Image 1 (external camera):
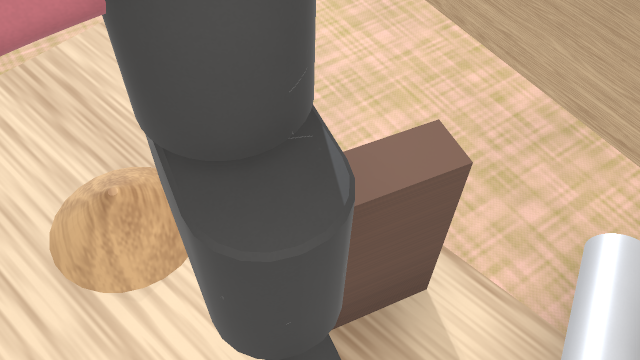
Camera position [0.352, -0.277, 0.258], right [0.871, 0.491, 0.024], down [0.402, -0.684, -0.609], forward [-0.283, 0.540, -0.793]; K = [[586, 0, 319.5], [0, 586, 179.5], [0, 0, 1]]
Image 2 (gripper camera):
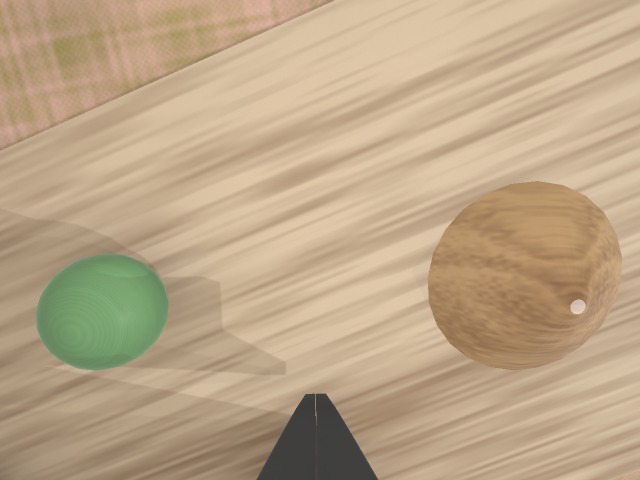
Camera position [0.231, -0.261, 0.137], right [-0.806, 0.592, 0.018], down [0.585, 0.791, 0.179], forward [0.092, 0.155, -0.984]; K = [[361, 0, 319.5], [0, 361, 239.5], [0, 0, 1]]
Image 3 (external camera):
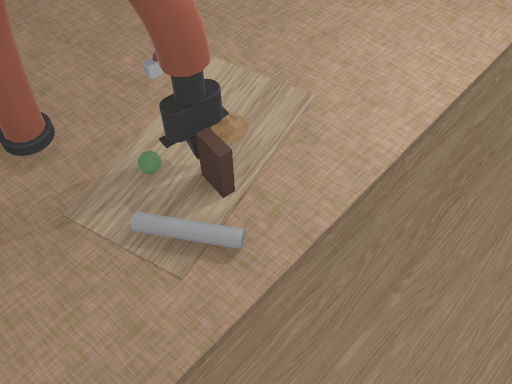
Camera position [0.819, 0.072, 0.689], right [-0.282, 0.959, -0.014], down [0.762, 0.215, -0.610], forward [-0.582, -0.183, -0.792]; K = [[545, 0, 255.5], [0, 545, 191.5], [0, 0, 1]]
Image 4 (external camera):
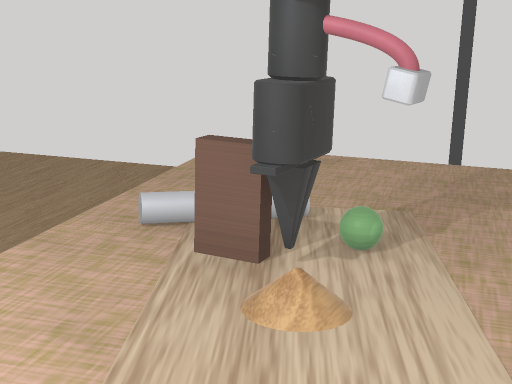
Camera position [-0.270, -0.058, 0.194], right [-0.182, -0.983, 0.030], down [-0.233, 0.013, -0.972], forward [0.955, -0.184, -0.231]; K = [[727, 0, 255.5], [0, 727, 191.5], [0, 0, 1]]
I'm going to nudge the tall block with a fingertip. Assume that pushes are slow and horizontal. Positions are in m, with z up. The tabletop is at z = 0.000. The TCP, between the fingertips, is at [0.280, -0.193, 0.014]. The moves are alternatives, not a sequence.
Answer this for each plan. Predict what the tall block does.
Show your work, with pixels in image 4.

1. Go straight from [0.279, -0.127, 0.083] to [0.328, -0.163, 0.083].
Center of mass: [233, 198]
Path: [210, 165] to [245, 153]
The push is 0.083 m up, and the edge of the base is 0.011 m past the center of mass.
Tipping takes table friction over about 0.1, and most tables have more.
Answer: It starts to tip over.

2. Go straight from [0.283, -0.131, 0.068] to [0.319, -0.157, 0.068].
Center of mass: [233, 198]
Path: [214, 183] to [239, 173]
The push is 0.068 m up, and the edge of the base is 0.012 m past the center of mass.
Tipping takes table friction over about 0.2, and most tables have more.
Answer: It starts to tip over.
